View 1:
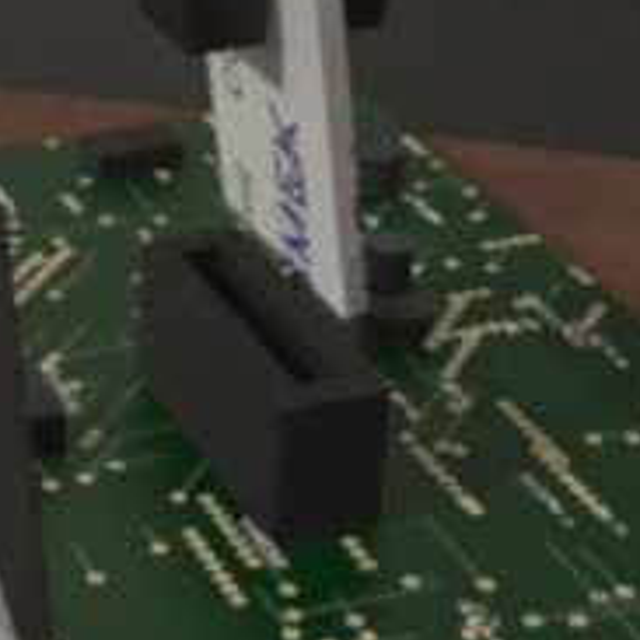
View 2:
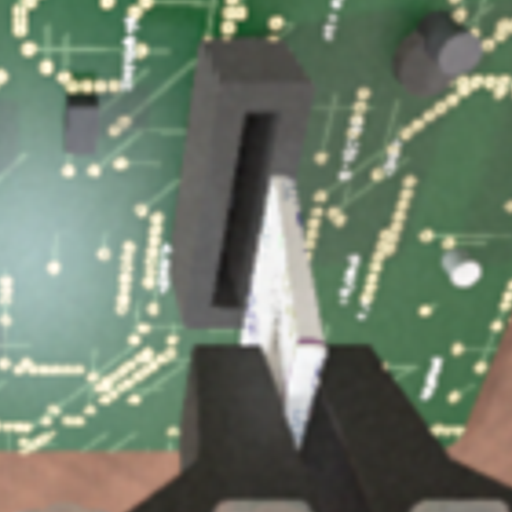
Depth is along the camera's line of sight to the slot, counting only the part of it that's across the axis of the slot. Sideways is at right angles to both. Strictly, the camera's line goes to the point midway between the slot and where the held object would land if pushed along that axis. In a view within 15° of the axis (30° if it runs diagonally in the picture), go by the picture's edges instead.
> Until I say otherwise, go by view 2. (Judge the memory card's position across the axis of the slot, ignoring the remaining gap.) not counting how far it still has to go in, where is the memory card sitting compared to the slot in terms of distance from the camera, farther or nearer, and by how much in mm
farther, 4 mm
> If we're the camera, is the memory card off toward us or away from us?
away from us
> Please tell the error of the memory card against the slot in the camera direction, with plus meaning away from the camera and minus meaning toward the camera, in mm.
+4 mm
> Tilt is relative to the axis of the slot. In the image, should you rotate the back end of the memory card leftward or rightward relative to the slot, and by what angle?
Rightward, 8°
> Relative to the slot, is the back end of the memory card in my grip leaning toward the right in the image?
No
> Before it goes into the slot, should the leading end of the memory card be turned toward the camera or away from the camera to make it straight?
toward
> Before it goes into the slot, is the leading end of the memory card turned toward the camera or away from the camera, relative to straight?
away
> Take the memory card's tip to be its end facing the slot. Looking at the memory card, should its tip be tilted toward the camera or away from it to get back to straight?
toward
